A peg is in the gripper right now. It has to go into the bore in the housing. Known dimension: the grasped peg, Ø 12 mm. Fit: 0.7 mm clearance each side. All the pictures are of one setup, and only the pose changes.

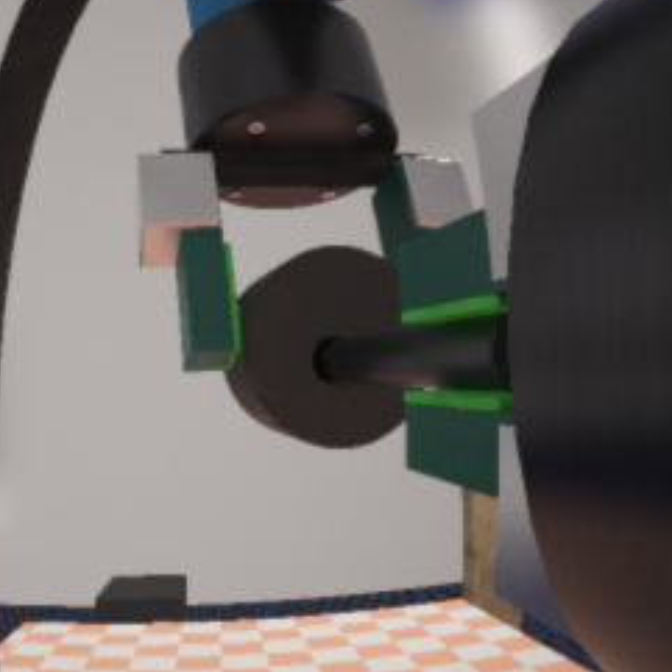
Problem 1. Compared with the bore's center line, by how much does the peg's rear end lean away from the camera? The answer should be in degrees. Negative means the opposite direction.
0
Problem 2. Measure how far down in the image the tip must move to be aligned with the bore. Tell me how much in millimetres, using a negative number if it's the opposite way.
0
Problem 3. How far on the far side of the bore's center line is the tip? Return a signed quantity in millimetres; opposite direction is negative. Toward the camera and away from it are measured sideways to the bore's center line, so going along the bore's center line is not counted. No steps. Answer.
0

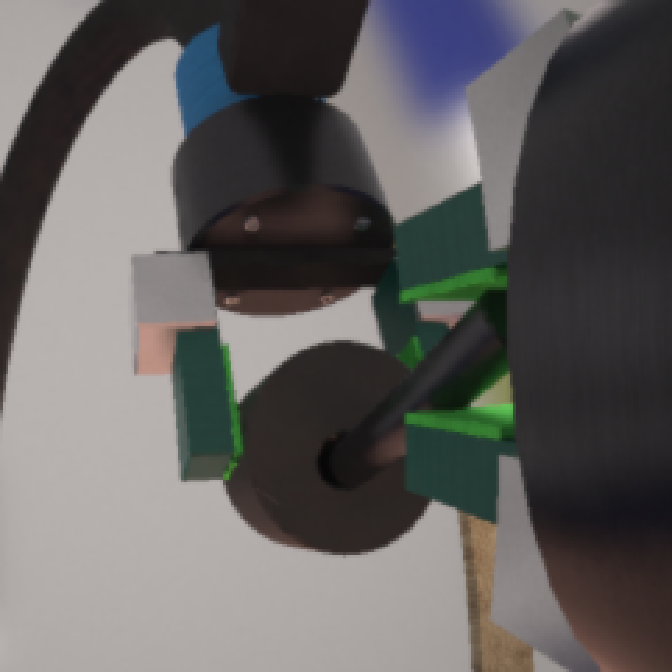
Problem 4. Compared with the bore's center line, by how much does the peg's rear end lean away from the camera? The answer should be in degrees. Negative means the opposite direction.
2
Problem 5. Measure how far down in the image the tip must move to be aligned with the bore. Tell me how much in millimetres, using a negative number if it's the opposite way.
-1
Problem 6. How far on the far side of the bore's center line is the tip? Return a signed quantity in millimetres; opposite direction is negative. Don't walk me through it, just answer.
1

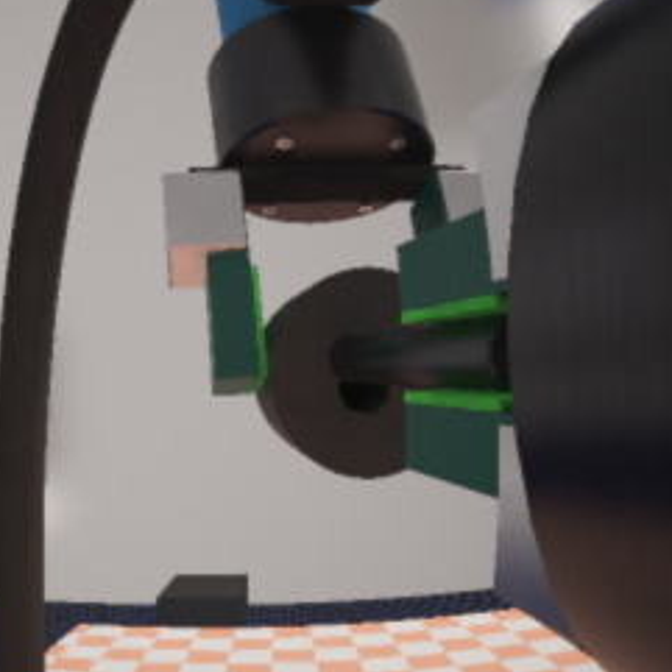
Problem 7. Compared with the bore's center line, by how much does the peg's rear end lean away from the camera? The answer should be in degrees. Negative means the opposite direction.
5
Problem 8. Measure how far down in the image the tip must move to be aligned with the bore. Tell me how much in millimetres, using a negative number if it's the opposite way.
7
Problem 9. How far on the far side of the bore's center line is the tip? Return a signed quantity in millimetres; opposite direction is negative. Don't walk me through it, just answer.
-5

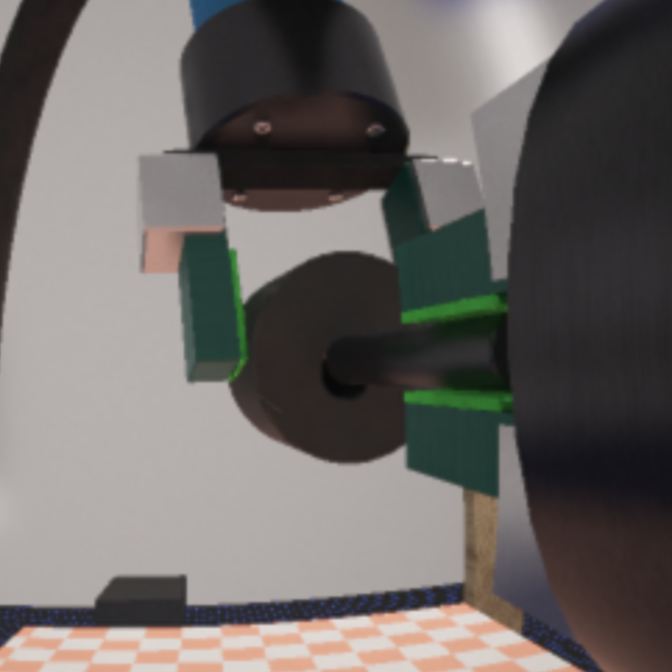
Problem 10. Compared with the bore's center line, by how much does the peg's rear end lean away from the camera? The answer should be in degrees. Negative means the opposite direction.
0
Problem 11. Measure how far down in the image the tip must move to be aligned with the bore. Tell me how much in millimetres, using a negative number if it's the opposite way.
3
